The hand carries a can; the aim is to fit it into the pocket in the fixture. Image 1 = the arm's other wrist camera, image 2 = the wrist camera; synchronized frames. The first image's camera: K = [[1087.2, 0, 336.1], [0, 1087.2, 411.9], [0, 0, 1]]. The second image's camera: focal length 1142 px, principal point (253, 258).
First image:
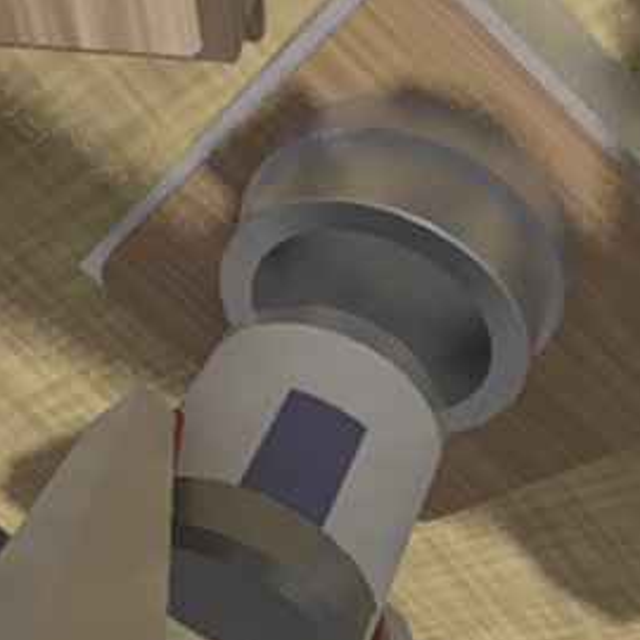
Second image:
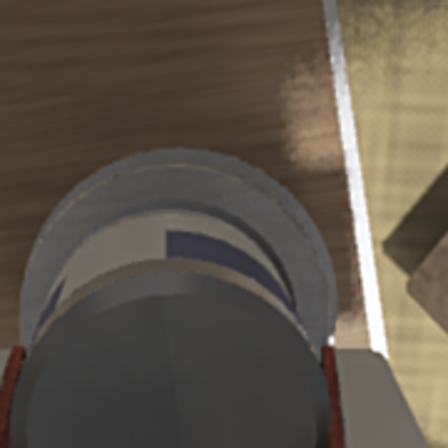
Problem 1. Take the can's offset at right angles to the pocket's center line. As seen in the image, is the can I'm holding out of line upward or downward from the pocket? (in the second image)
upward
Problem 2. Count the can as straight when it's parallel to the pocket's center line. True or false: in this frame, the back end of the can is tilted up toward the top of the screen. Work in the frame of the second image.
False
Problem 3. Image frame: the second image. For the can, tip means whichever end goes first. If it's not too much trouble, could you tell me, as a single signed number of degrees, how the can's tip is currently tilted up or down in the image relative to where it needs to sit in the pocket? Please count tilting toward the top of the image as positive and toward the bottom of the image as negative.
+5°
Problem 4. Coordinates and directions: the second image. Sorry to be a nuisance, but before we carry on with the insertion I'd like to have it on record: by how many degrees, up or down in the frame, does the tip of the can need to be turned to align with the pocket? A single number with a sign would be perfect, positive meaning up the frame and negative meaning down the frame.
-5°
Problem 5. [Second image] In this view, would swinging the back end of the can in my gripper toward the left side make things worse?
No
